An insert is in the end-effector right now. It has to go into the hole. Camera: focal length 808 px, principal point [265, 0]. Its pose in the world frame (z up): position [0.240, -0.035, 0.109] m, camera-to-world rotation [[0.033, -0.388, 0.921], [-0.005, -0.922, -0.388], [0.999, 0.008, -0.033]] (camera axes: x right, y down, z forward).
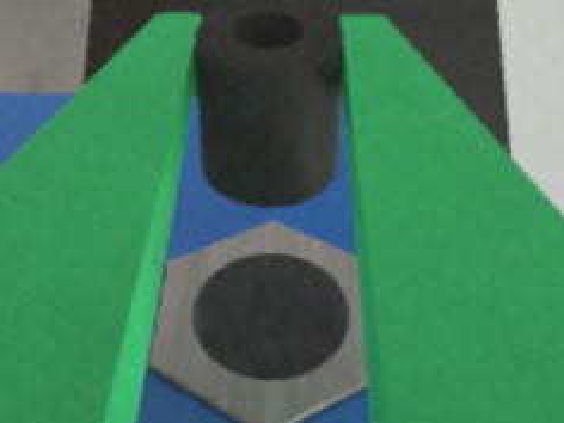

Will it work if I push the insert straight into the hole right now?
Yes. It's lined up and straight, so slide it straight in.
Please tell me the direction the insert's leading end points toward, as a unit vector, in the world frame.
[0.08, -1.00, 0.00]
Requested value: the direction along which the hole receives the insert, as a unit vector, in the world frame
[0.08, -1.00, 0.00]
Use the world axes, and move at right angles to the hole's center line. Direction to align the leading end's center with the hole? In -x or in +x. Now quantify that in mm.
-x, 1.5 mm
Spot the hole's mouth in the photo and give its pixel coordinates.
[270, 311]
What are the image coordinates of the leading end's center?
[269, 160]
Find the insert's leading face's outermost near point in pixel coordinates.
[270, 207]
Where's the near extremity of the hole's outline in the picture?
[271, 380]
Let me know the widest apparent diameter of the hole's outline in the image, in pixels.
157 px
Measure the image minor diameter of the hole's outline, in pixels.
126 px
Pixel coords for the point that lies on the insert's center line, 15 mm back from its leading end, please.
[269, 65]
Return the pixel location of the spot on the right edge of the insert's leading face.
[338, 160]
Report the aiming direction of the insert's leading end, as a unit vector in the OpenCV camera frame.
[0.01, 0.89, 0.46]
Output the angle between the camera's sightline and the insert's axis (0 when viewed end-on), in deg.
51°
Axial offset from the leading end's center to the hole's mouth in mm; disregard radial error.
26.7 mm
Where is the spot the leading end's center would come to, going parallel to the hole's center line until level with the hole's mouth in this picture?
[270, 303]
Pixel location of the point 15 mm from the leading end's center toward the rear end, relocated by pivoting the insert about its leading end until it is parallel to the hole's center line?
[269, 65]
